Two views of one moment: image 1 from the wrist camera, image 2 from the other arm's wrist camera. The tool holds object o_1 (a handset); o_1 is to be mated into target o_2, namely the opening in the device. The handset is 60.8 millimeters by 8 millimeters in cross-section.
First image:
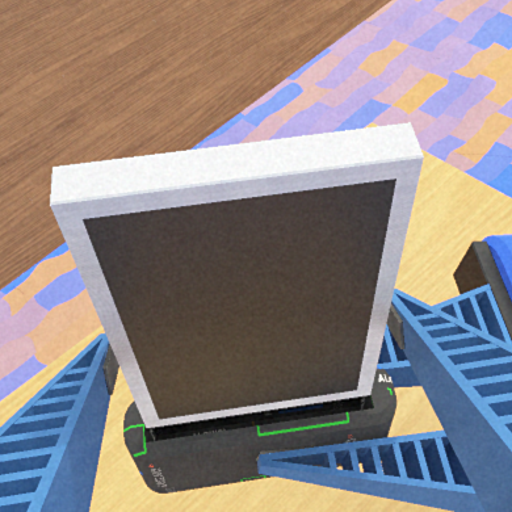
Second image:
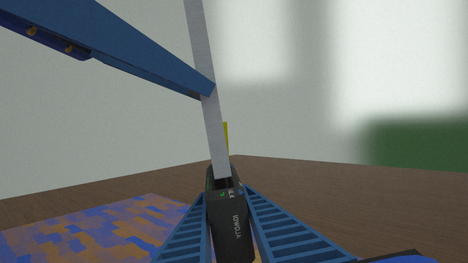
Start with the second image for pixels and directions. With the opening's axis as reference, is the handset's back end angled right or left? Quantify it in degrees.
0°

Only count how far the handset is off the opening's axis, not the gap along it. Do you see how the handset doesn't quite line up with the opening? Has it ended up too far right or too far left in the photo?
It's ended up too far right.

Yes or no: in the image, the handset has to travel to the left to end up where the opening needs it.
Yes

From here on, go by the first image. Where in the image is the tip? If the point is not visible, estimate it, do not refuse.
(257, 397)

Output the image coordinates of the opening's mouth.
(258, 406)

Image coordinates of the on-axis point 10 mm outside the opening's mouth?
(257, 392)

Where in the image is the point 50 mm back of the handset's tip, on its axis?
(249, 306)

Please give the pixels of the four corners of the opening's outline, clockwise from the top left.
(143, 405), (365, 373), (374, 408), (144, 442)

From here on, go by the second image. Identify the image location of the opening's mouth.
(220, 173)

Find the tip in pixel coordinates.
(220, 165)

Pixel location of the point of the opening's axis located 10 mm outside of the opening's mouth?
(217, 156)

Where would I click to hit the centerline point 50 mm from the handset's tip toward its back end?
(205, 77)

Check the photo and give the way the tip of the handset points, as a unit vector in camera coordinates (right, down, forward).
[0.16, 0.98, 0.09]

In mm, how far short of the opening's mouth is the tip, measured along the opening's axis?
5 mm

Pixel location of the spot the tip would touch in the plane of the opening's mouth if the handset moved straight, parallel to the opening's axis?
(222, 173)

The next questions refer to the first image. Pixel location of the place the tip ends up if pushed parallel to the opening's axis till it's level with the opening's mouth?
(258, 404)

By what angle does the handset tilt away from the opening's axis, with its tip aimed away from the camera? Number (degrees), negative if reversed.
0
